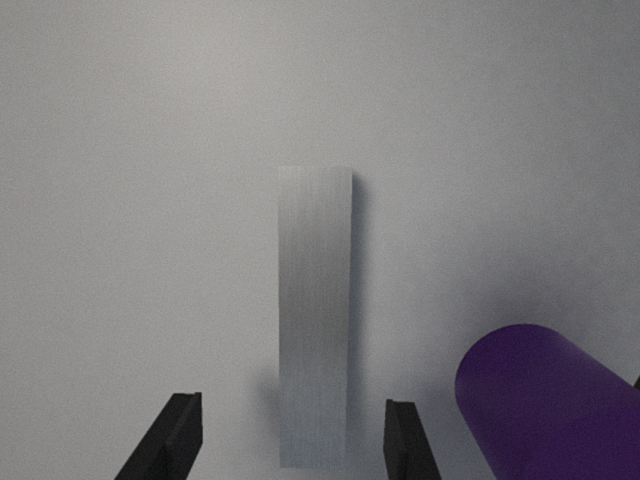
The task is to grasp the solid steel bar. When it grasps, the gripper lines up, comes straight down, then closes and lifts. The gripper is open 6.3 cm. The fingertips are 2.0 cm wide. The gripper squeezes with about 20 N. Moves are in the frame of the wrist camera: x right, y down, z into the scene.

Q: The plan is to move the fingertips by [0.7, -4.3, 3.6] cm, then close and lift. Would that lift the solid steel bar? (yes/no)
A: yes

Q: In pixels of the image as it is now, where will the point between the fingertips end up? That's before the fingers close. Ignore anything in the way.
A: [315, 284]

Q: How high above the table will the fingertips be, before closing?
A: 1.3 cm
